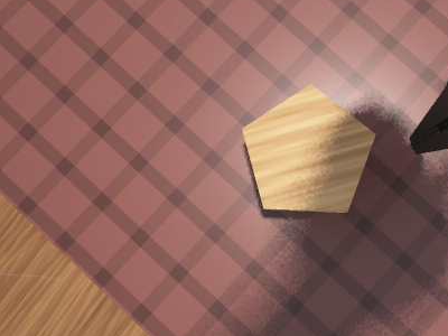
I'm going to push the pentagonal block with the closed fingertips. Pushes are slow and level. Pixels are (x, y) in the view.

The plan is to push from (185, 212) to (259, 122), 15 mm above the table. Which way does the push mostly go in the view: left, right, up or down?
up

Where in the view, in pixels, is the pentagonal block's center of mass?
(307, 156)

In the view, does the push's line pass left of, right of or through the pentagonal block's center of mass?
Left of it

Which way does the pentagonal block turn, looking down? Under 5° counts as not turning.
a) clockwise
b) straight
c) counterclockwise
a
